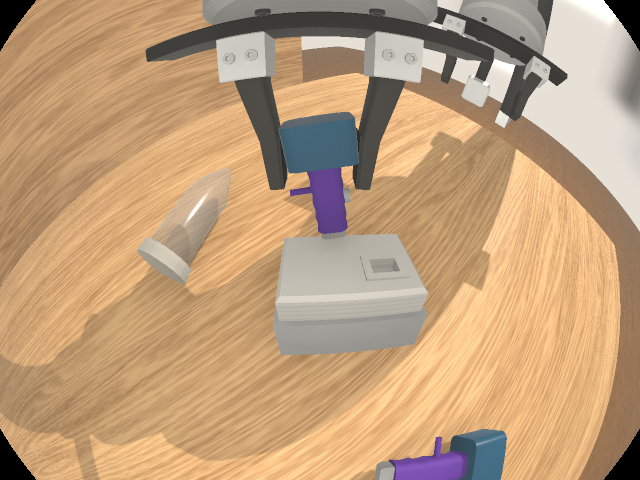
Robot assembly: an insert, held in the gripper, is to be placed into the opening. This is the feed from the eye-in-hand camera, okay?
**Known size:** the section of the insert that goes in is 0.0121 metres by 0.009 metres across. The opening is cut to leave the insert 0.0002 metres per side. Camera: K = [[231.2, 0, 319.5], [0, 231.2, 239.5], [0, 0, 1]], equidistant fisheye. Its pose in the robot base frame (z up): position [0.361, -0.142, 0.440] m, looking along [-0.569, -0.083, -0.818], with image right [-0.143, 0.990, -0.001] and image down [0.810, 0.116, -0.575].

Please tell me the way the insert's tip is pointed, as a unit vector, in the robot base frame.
[0.25, 0.18, -0.95]
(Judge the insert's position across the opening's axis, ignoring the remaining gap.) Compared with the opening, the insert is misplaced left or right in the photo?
Left
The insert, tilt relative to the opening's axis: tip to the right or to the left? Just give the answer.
Right
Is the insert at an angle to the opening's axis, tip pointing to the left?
No
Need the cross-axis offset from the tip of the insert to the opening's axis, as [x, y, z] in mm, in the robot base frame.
[19.6, 24.5, 9.1]
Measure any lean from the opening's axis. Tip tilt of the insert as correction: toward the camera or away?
As correction, the tip should be tilted 6° toward the camera.
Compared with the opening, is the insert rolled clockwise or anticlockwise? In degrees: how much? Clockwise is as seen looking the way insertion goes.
Clockwise, 2 degrees
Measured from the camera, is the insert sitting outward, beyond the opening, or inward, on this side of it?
Outward
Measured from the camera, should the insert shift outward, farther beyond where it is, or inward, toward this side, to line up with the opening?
Inward
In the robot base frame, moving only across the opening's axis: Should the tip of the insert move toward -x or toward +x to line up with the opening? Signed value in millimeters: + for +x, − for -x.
19.6
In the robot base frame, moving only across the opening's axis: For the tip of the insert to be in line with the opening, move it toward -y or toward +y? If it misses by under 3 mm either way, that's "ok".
+y
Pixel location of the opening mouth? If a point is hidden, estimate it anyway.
(384, 265)
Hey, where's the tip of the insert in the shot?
(333, 233)
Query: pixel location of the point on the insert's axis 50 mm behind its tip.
(319, 138)
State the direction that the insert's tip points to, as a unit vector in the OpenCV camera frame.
[0.15, 0.77, 0.62]
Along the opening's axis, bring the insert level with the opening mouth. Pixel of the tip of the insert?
(333, 235)
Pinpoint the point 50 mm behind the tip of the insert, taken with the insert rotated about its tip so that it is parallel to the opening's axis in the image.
(334, 135)
